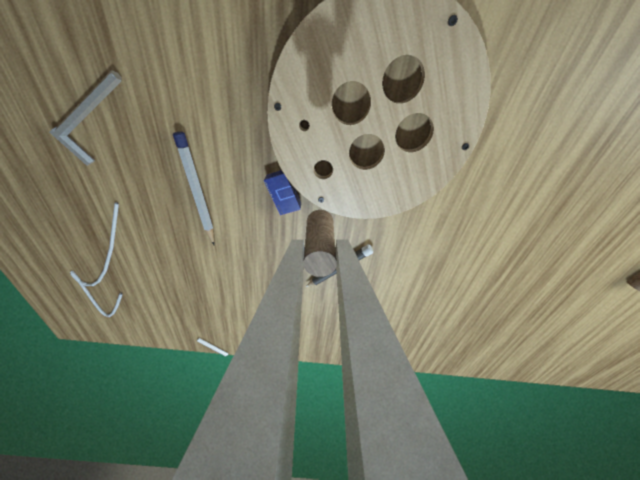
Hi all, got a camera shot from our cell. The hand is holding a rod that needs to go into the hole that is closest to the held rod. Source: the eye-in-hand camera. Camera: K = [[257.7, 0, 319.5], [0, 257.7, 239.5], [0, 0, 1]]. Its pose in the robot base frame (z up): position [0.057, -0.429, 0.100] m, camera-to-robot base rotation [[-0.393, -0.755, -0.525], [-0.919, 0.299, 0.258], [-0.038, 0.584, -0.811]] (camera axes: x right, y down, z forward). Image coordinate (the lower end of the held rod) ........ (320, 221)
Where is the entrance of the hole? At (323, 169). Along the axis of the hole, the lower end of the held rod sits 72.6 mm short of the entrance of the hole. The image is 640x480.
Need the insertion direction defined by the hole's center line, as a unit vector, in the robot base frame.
[0.00, 0.00, -1.00]
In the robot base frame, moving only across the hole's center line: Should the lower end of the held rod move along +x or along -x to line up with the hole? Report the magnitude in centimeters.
+x, 0.4 cm
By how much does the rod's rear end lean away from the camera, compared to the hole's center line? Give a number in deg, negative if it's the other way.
0
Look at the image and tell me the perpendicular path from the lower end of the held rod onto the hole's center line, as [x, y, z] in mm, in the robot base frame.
[4.0, -1.7, 0.0]
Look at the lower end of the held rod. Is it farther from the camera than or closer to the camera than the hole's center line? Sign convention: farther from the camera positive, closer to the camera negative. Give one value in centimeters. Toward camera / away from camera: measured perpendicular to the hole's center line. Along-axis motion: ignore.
0.4
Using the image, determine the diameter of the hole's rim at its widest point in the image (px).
20 px
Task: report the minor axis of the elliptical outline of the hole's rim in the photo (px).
19 px
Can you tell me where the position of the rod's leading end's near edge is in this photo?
(320, 209)
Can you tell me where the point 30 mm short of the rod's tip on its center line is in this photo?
(320, 252)
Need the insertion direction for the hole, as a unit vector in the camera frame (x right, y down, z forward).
[0.04, -0.58, 0.81]
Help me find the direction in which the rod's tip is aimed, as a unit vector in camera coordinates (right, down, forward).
[0.00, -0.59, 0.81]
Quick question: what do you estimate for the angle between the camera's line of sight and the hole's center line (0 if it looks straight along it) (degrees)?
21°
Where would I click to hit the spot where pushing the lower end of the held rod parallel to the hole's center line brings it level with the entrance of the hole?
(323, 175)
